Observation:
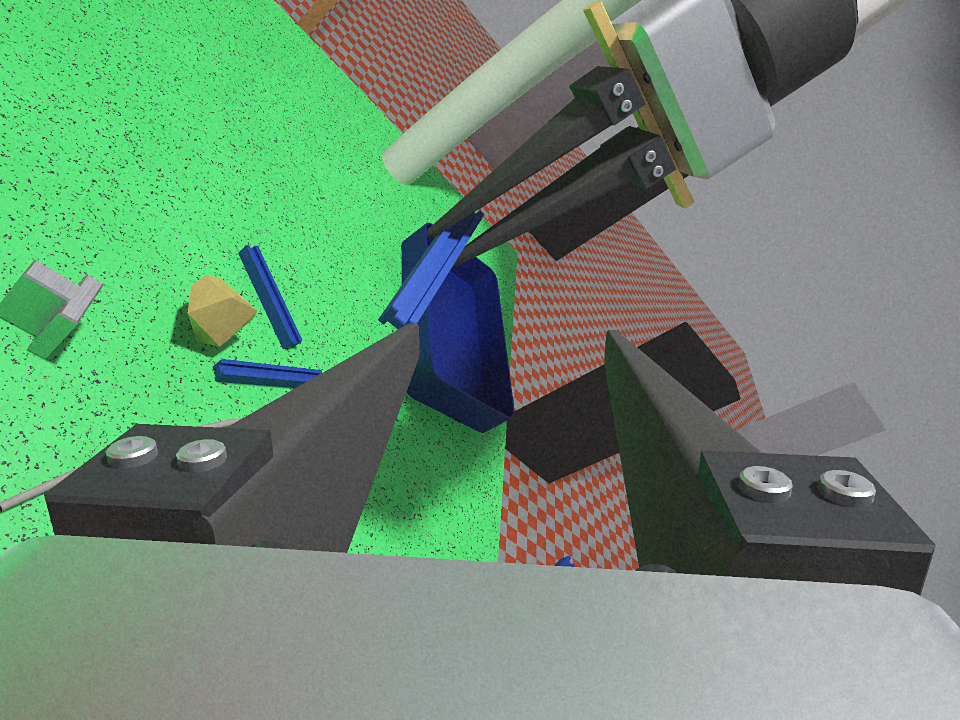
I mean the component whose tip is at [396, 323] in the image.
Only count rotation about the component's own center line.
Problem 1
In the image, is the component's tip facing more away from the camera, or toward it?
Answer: toward
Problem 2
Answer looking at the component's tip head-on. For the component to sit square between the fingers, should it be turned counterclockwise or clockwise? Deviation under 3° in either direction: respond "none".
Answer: clockwise
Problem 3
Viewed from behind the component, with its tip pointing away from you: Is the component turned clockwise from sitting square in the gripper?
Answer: yes
